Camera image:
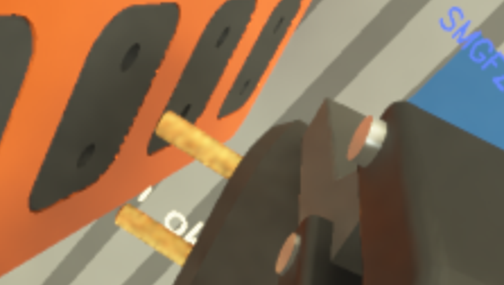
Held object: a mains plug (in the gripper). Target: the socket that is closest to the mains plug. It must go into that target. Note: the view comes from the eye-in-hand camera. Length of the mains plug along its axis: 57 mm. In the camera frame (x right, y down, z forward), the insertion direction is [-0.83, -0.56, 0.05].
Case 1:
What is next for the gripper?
Turn the mains plug 4.1 deg clockwise, as seen from its rear end. Move the mains plug 5.2 mm toward the top of the picture and 2.5 mm to the near side. Then push it straight in.
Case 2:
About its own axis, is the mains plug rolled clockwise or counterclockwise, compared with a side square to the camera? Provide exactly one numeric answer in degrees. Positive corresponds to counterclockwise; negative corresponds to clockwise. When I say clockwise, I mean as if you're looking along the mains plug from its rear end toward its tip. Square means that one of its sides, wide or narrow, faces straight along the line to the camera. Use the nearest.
+29.7
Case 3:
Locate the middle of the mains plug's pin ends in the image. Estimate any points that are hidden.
(139, 168)
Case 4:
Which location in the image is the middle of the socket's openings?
(107, 108)
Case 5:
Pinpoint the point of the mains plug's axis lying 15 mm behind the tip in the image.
(214, 216)
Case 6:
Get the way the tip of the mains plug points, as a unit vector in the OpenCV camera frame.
[-0.84, -0.54, 0.04]
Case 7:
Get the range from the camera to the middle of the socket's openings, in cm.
12.5 cm
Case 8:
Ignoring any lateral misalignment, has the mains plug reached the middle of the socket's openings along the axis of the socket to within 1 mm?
no
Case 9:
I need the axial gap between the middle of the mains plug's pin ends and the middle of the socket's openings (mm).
9.4
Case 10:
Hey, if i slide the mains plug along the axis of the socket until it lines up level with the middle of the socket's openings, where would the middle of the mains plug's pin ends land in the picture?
(94, 137)
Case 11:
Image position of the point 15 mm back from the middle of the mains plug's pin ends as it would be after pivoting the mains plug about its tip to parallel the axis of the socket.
(213, 218)
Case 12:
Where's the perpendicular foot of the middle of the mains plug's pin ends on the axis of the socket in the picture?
(153, 140)
